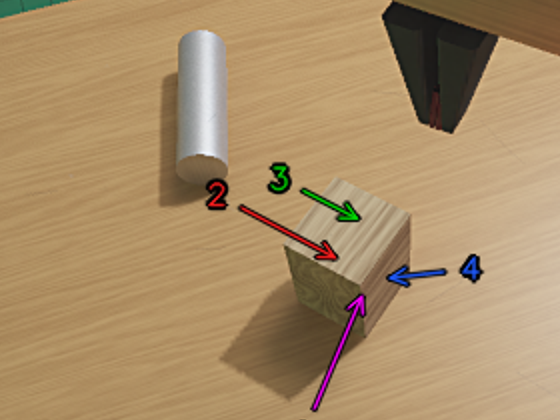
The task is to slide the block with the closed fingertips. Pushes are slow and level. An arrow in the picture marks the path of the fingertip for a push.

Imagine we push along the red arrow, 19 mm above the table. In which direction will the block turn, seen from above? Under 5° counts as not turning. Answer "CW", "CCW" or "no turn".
no turn
